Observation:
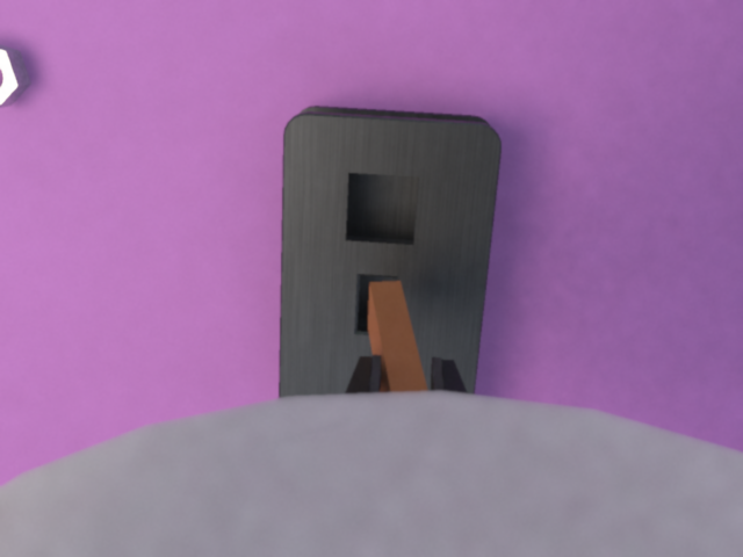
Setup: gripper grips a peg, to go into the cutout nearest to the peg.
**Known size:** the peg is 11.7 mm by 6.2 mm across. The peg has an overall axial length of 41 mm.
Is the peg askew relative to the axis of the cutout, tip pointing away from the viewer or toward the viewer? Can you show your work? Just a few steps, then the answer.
Tip at [383, 304]
20 mm back along its center line: [397, 370]
If it were straight, that would be at [380, 343]
The difference has a component of 28.7 px away from the viewer
At about 5.02 px/mm, that's 28.7 / 5.02 = 5.7 mm
Its back end leans asin(5.7 / 20) = 17° that way, so its tip points toward the viewer
Answer: Toward

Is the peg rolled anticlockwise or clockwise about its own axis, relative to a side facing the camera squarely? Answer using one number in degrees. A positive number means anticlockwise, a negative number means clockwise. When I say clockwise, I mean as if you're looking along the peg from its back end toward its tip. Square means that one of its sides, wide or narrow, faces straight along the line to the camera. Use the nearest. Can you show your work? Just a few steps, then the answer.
Across its tip, its midline runs from [368, 305] to [398, 304]
Square to the camera, that would run from [368, 307] to [398, 301]
So it's rolled about 12° clockwise
Answer: -12

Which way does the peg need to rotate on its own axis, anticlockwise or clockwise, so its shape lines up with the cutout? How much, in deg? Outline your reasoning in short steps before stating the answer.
Across its tip, its midline runs from [368, 305] to [398, 304]
Matched to the cutout, that would run from [368, 304] to [398, 304]
So it's rolled about 2° anticlockwise
Answer: 2° clockwise

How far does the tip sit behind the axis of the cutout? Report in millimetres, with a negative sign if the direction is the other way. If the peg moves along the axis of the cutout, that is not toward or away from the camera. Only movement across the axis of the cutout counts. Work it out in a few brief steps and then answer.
Tip at [383, 304], cutout at [375, 305]
Gap along the axis ≈ 12.2 mm
Pushed straight in, it lands at [385, 285]
Its miss has a component of 21.0 px toward the viewer
Scale that way ≈ 4.23 px/mm
Offset = 21.0 / 4.23 = 5.0 mm
Answer: -5.0

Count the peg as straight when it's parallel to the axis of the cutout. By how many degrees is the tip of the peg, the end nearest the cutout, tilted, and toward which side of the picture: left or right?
10° to the left
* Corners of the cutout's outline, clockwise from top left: [359, 276], [395, 278], [391, 334], [356, 332]
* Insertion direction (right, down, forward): [0.04, -0.31, 0.95]
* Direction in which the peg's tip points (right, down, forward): [-0.12, -0.58, 0.81]
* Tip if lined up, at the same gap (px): [373, 326]
